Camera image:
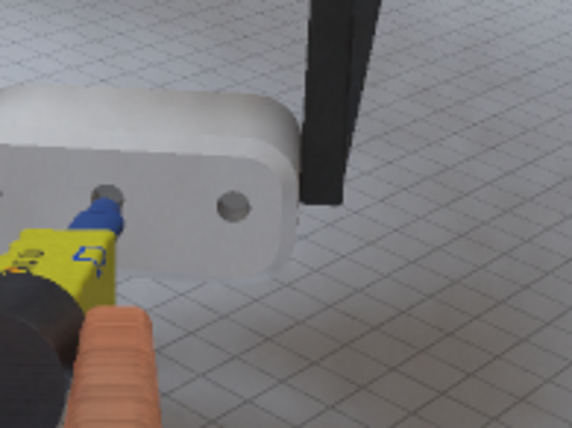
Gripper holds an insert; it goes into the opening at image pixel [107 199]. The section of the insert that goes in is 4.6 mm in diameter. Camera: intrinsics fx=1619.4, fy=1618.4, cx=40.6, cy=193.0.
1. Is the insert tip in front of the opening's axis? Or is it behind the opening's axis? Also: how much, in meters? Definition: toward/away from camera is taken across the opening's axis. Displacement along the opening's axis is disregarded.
0.0090 m in front
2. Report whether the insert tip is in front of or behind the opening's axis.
In front
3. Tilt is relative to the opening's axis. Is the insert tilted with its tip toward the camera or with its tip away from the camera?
It's tilted 9° with its tip away from the camera.
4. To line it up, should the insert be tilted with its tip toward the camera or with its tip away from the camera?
Tilt it 9° with its tip toward the camera.
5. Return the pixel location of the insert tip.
[104, 214]
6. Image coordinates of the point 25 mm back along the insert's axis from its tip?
[77, 256]
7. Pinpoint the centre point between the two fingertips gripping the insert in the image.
[22, 332]
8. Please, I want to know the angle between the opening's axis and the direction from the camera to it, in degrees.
22
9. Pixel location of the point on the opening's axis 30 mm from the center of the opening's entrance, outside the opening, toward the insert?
[76, 276]
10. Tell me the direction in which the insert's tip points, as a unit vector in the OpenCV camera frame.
[0.17, -0.18, 0.97]
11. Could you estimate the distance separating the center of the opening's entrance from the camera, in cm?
24.3 cm
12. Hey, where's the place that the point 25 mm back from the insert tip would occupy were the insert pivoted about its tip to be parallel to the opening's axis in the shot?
[75, 289]
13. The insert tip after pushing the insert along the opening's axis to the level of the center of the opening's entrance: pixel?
[131, 148]
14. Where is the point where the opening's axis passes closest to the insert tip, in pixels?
[78, 270]
